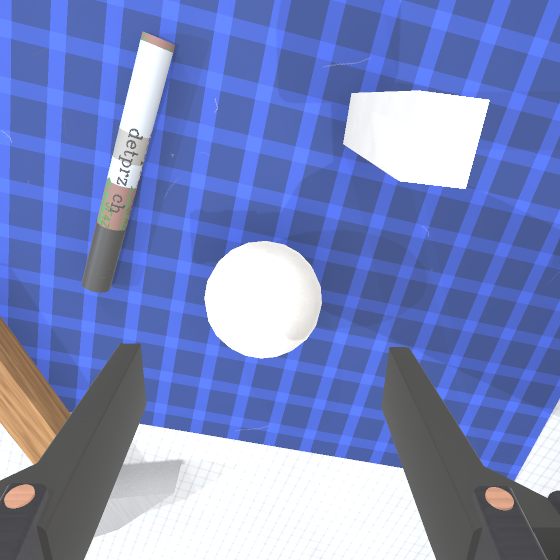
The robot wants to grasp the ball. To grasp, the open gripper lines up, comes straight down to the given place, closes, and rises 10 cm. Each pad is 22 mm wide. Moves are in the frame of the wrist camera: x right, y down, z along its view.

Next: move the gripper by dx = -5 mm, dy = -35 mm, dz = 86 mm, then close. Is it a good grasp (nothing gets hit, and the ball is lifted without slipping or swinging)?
No.
